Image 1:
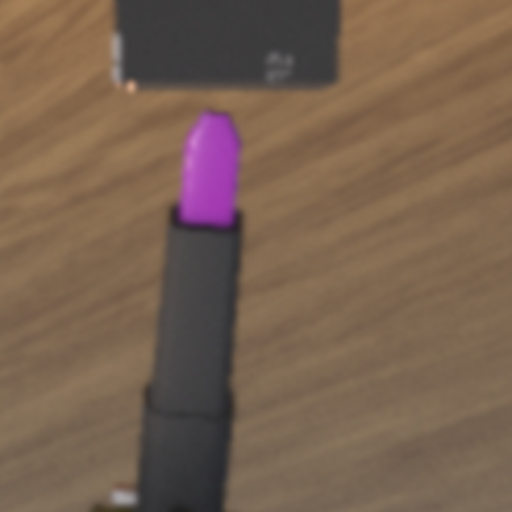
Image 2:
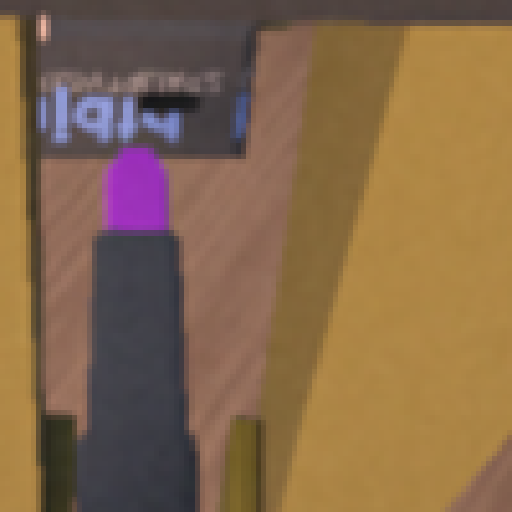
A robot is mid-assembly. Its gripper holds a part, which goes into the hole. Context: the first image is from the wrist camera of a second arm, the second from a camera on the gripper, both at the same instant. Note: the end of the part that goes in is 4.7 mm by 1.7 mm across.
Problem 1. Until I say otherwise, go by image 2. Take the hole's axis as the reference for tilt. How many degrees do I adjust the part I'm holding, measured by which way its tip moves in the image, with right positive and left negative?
-5°

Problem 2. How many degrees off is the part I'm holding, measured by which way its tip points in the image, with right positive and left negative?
5°

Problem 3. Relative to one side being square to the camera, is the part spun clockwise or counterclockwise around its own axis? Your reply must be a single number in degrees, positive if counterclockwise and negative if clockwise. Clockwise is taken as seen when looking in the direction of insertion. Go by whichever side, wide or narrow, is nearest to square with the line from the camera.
-2

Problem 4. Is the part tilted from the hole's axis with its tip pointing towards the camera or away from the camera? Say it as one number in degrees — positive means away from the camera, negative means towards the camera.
-3

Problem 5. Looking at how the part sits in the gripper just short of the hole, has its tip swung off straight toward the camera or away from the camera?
Its tip has swung 3° toward the camera.
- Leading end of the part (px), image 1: [216, 112]
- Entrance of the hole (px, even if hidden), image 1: [252, 58]
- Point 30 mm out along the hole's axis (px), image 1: [248, 355]
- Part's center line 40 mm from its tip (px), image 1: [182, 472]
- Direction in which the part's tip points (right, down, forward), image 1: [0.07, -0.89, -0.45]
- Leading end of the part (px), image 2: [136, 151]
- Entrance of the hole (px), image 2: [169, 102]
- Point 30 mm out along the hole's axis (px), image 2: [205, 358]
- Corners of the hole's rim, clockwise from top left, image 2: [138, 92], [201, 92], [199, 112], [137, 112]
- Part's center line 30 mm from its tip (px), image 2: [137, 438]
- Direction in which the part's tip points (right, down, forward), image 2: [0.00, -0.80, 0.61]
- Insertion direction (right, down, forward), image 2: [-0.07, -0.75, 0.66]
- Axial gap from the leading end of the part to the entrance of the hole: 6 mm
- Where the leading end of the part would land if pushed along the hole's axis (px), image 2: [131, 107]
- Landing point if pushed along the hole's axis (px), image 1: [216, 55]

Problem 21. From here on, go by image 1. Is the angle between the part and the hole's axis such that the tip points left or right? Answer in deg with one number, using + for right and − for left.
4

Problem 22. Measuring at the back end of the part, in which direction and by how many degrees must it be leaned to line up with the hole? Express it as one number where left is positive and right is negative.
-4°
